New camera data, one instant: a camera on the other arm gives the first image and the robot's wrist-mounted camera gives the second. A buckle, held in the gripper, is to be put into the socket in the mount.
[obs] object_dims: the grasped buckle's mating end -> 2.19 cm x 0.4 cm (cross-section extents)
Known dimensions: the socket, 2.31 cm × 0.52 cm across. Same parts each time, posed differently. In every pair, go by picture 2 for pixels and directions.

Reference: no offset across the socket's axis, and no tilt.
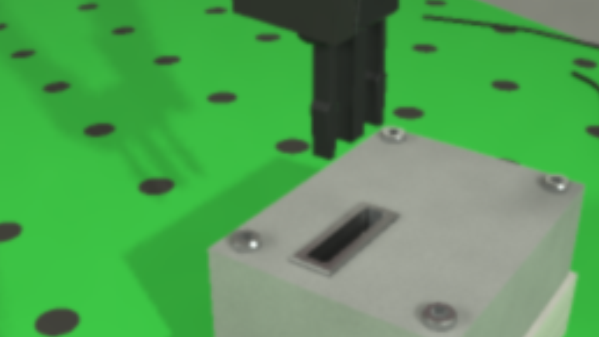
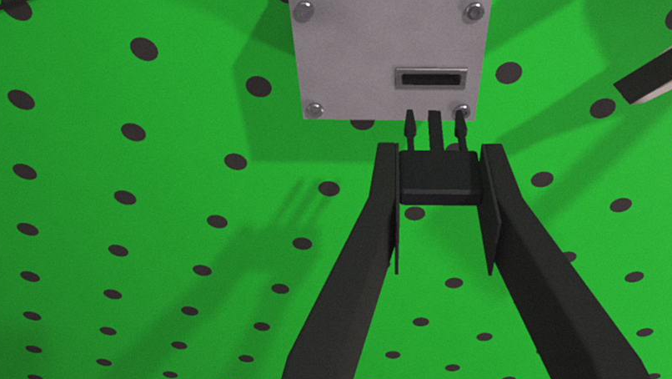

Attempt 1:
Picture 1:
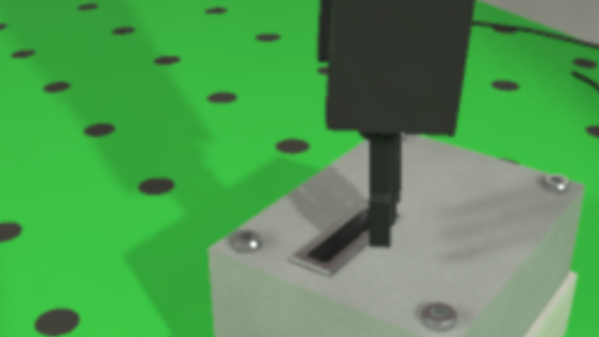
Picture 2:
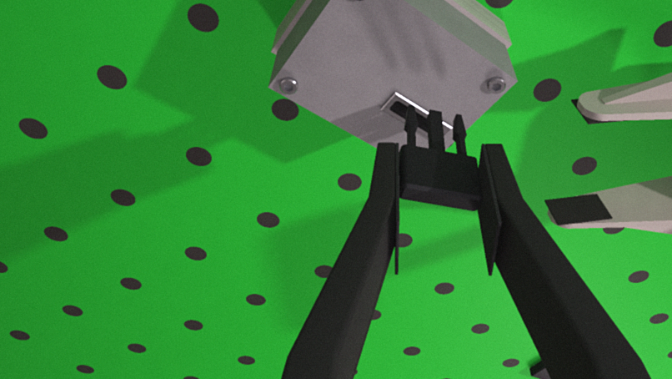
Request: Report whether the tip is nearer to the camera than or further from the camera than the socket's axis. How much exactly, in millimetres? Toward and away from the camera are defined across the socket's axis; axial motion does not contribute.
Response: 6.2 mm nearer

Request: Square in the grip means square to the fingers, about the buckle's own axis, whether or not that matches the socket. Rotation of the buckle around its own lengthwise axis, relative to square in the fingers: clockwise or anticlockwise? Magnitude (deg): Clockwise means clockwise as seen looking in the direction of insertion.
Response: 13° clockwise

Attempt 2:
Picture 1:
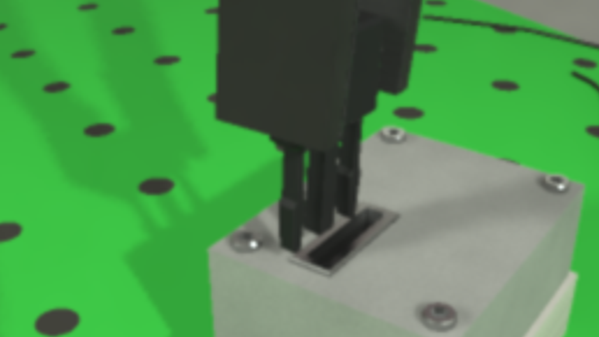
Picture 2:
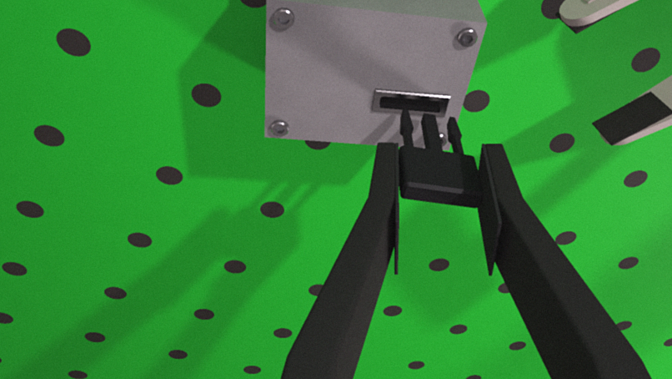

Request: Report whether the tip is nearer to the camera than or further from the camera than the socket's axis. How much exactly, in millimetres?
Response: 4.8 mm further

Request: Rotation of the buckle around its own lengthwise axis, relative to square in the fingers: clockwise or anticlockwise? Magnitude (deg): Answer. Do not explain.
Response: 13° clockwise

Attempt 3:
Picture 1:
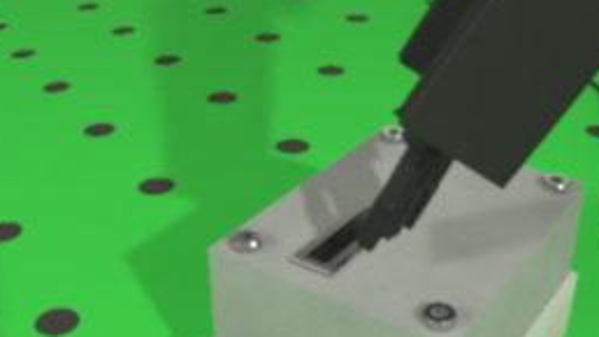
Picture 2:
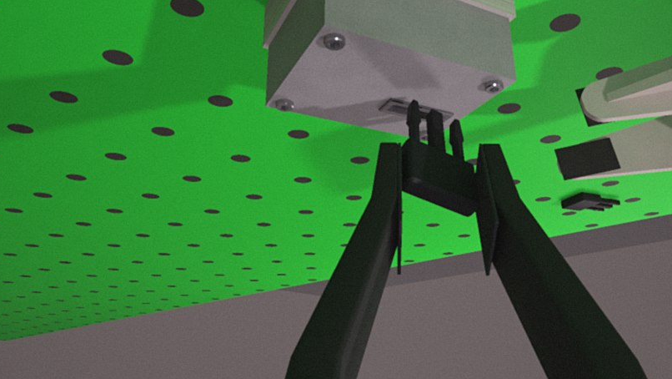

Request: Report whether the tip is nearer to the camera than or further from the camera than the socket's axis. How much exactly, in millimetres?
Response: 7.0 mm nearer

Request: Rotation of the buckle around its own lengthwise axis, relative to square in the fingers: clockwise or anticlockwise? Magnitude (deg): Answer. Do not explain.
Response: 29° clockwise

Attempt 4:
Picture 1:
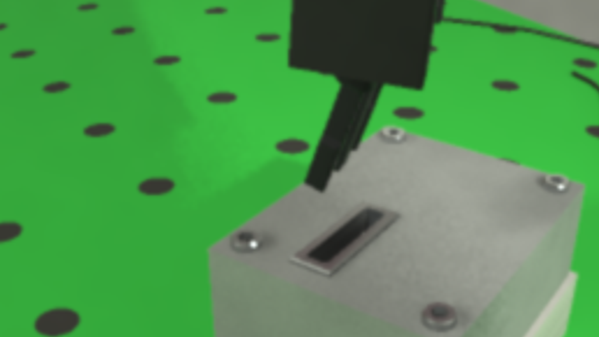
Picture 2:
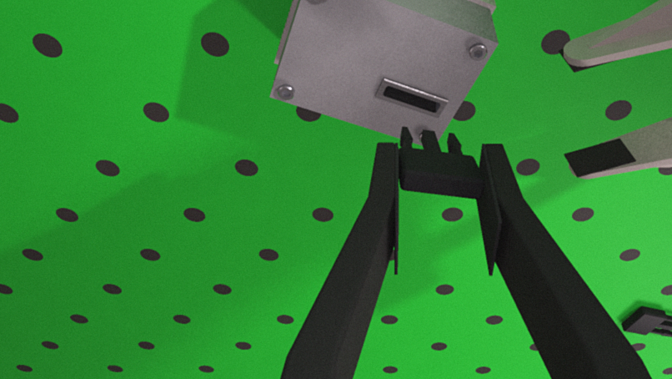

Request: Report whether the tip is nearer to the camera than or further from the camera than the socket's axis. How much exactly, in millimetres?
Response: 2.7 mm further

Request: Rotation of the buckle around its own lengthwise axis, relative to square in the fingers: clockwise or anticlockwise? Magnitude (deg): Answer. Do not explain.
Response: 9° clockwise
